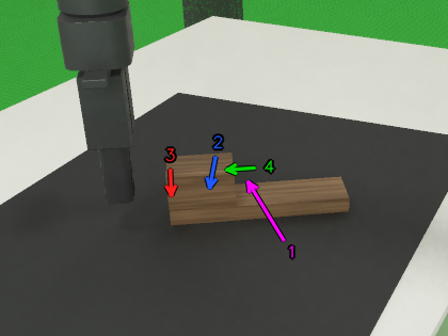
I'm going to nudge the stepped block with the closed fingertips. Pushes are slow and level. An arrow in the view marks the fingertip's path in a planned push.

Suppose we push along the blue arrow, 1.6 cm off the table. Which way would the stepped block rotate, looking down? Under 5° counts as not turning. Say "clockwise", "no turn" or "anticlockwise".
anticlockwise
